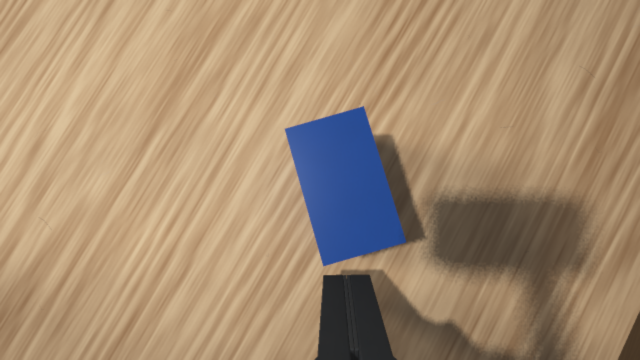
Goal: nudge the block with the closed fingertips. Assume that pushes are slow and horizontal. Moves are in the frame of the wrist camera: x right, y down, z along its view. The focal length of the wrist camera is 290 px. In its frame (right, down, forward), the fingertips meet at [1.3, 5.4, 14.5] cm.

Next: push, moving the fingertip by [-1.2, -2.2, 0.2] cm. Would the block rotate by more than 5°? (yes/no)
yes
